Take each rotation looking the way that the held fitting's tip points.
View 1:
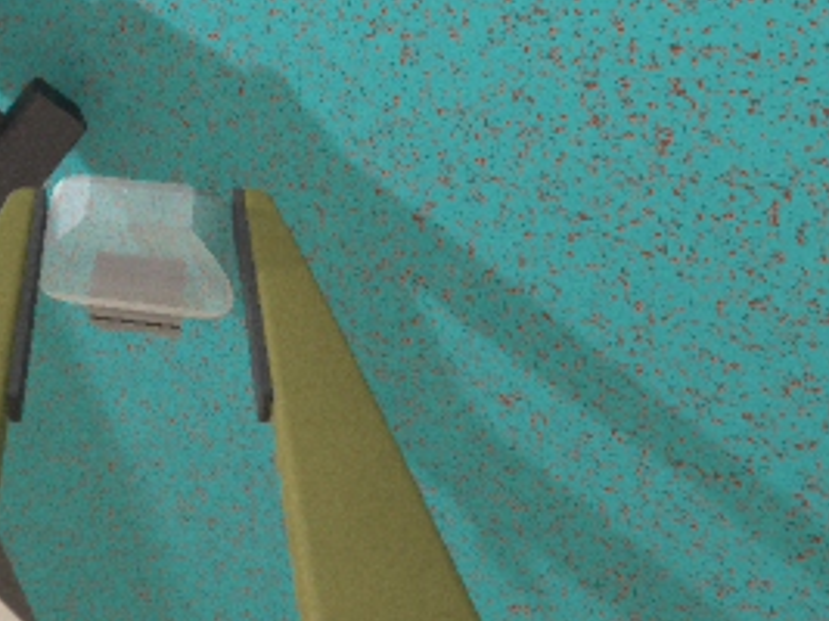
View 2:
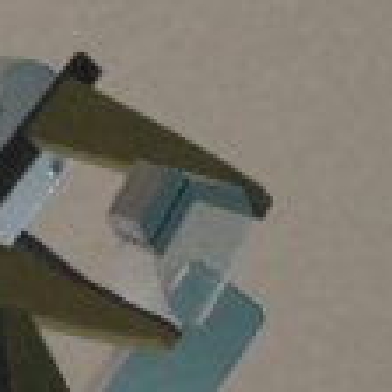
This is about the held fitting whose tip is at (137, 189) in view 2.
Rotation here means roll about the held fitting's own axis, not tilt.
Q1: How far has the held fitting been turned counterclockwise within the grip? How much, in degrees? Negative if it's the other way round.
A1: -6.7
